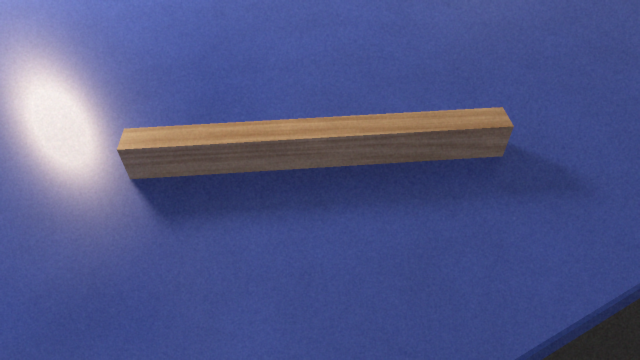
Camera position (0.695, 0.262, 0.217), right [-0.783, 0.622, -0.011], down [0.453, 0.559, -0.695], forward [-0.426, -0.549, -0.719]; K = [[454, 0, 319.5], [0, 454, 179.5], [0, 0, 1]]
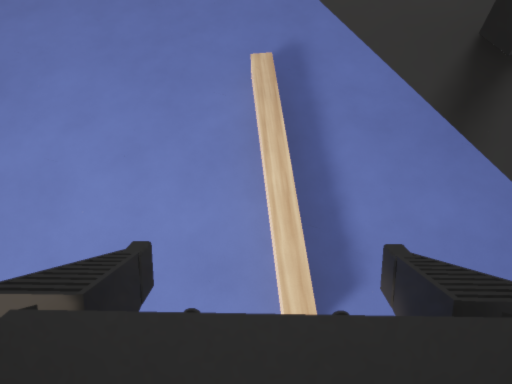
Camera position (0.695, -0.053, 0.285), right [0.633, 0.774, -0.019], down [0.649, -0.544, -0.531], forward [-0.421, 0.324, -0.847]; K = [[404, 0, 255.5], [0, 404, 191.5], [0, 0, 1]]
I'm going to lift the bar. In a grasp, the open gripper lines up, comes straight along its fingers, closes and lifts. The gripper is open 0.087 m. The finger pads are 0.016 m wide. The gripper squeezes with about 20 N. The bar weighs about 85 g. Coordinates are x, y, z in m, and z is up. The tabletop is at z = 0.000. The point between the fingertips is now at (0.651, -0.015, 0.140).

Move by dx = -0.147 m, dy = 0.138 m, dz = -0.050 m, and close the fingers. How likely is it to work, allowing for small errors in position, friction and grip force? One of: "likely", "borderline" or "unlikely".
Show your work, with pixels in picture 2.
Open fingertips: (222, 37) and (338, 37)
Their height above the table: 0.090 m
Way in: clear.
Between the pads: nothing. They close 0.082 m short of it.
Answer: unlikely

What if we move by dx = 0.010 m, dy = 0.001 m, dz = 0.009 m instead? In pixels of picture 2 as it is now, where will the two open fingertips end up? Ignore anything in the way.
(164, 272) and (411, 276)

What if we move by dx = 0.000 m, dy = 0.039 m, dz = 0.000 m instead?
(233, 208) and (445, 210)

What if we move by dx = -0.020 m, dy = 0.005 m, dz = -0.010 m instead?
(145, 232) and (348, 234)

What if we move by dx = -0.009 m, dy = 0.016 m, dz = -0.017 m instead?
(181, 242) and (380, 245)
